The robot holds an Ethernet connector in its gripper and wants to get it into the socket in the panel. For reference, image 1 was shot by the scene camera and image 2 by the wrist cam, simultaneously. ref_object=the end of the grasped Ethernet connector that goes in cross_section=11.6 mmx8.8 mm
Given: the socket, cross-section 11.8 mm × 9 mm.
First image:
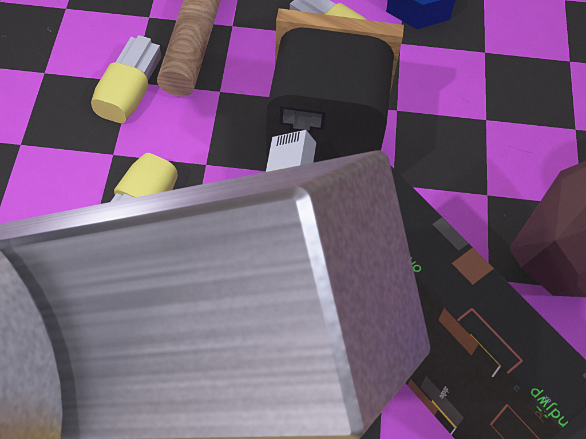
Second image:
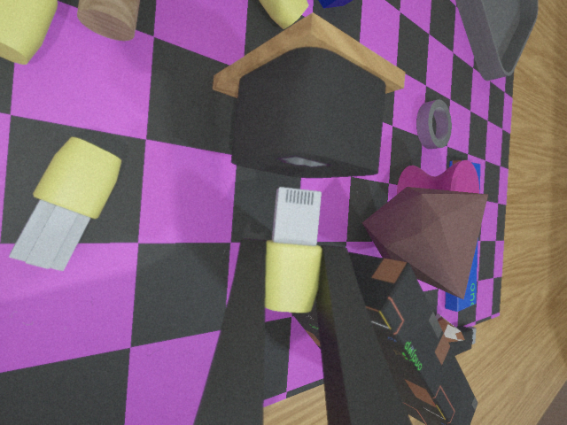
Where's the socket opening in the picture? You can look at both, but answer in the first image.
(302, 118)
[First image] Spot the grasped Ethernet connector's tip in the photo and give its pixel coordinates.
(294, 139)
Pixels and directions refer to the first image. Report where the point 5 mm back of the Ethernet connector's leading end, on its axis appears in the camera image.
(292, 152)
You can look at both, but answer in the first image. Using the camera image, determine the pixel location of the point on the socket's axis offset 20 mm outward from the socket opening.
(292, 171)
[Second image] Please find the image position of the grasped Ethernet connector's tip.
(298, 190)
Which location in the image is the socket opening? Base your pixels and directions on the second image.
(304, 161)
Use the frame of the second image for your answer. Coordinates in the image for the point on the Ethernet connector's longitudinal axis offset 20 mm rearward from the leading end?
(291, 261)
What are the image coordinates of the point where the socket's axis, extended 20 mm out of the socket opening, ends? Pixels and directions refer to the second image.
(297, 232)
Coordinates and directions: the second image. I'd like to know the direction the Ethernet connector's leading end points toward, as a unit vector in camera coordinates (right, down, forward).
[0.10, -0.99, 0.04]
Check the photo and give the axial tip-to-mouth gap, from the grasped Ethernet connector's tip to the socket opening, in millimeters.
8
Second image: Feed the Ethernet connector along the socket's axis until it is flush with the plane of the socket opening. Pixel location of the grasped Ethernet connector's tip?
(301, 161)
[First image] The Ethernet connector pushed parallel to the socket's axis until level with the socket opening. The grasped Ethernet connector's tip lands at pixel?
(298, 117)
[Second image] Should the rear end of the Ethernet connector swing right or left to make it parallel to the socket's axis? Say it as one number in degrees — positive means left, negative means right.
0.0
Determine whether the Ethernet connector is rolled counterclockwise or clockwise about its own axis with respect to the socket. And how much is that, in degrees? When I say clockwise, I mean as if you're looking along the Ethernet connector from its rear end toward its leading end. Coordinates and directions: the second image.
31.0° counterclockwise
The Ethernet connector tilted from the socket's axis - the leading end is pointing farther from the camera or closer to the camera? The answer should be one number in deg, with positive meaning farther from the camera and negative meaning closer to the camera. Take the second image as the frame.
0.0
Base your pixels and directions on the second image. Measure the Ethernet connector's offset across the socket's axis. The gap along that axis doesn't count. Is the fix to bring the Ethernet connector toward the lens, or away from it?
Away from the lens, 1 mm.
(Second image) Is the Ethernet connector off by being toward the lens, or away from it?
Toward the lens, 1 mm.
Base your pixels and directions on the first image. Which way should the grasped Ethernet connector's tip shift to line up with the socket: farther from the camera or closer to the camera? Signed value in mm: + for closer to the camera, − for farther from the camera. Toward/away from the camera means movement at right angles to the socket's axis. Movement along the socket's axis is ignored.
0
